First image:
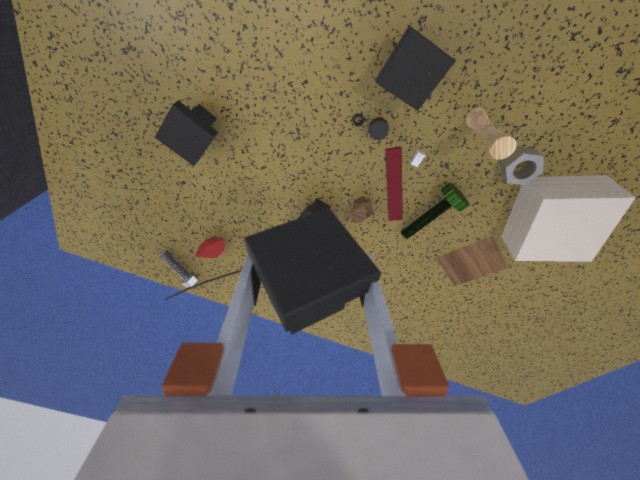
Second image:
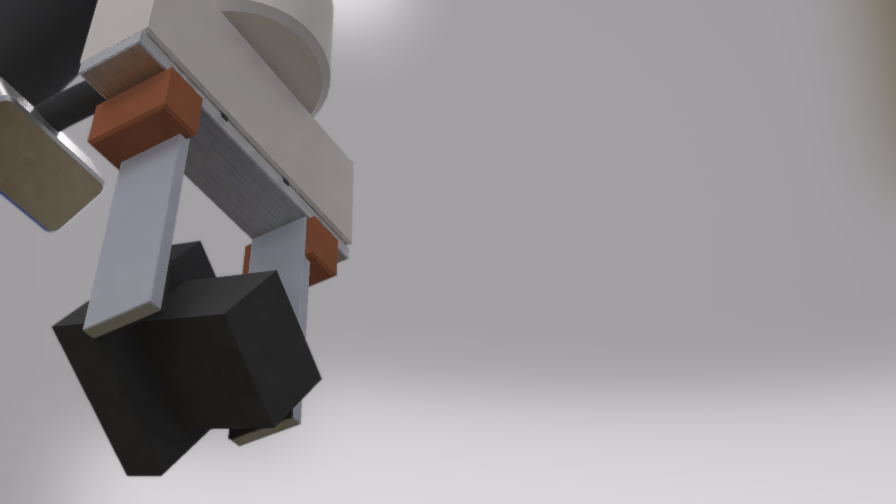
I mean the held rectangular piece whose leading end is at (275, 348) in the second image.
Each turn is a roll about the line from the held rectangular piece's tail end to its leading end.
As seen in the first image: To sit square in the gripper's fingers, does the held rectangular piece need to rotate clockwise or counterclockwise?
clockwise

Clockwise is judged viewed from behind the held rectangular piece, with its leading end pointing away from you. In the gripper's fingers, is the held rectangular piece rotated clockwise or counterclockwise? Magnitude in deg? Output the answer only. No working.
28° counterclockwise

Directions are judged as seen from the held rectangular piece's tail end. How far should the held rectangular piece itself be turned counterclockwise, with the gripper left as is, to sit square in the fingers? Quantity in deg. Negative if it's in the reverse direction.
-28
